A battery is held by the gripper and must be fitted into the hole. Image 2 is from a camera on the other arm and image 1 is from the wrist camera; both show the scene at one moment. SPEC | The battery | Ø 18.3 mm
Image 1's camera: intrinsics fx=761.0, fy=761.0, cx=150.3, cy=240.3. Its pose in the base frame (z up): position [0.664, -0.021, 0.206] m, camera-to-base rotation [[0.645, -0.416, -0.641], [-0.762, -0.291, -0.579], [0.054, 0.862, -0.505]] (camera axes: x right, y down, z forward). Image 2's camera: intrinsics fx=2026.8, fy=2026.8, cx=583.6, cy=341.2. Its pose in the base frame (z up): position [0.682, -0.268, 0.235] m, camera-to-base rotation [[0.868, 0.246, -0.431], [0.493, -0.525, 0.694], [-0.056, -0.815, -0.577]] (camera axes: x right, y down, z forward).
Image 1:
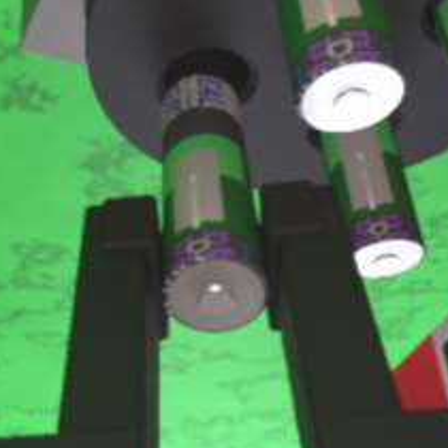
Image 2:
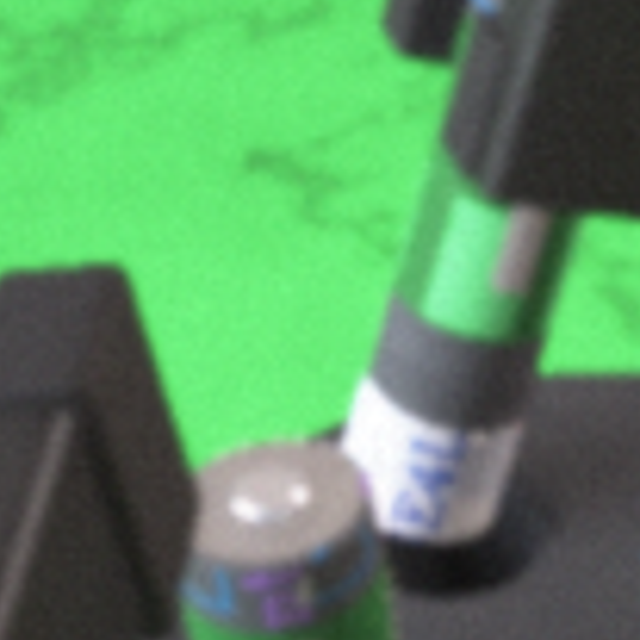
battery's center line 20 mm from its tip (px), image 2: (460, 346)
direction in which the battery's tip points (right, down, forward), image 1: [0.01, -0.63, 0.78]
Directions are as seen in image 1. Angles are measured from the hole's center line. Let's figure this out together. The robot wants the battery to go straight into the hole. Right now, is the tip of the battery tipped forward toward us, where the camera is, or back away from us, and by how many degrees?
Back away from us, 21 degrees.
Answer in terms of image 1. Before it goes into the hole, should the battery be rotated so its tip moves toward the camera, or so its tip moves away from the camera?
It should be rotated so its tip moves toward the camera.
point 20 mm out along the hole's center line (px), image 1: (215, 152)
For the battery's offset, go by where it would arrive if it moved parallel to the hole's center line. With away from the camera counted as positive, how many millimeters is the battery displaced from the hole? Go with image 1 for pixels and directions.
3.7 mm
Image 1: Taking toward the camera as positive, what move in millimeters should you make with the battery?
3.7 mm
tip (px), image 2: (415, 494)
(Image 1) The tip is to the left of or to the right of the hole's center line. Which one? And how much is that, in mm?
2.3 mm left
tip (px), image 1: (200, 109)
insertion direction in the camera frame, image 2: [0.06, 0.82, 0.58]
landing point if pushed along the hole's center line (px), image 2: (418, 522)
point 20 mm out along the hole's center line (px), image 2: (438, 387)
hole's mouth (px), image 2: (455, 526)
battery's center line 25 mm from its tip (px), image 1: (205, 167)
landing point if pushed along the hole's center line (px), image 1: (198, 96)
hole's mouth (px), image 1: (207, 84)
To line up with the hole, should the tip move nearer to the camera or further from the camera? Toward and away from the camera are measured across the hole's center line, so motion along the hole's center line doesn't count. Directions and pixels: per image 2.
nearer
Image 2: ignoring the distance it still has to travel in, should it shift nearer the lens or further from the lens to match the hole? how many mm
nearer the lens, 1.6 mm
